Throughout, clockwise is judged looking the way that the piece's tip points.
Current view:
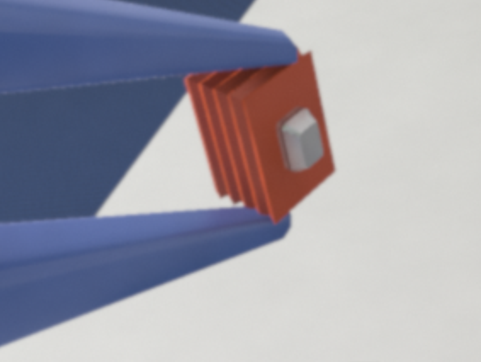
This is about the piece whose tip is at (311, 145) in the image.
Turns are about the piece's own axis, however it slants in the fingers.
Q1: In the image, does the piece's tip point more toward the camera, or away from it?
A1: Toward
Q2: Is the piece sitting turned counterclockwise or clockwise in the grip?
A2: Clockwise
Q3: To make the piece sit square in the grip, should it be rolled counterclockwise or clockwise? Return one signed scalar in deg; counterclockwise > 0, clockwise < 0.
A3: 18
